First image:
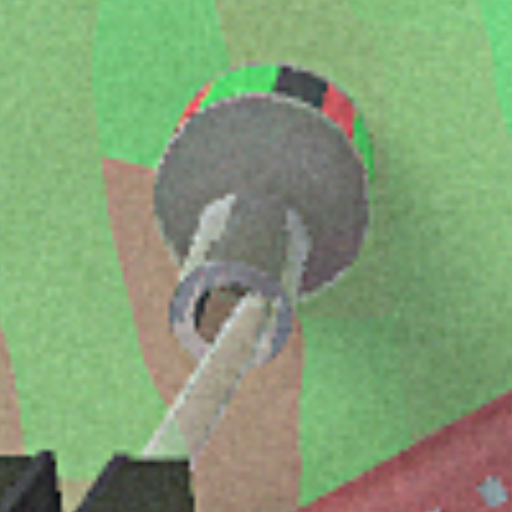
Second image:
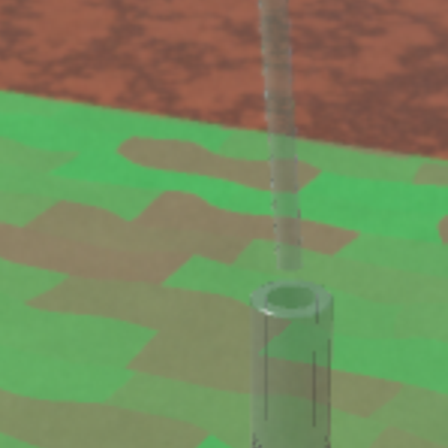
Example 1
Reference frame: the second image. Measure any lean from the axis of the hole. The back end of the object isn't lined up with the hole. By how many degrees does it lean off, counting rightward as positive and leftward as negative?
-3°

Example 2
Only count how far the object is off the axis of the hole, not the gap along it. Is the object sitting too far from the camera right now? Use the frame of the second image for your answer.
Yes

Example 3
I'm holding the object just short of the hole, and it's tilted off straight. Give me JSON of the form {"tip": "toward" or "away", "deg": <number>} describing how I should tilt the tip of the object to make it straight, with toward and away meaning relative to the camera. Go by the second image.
{"tip": "toward", "deg": 6}

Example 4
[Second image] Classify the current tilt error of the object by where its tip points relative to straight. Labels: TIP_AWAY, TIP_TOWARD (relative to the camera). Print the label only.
TIP_AWAY

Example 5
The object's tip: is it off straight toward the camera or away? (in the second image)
Away, by 6°.
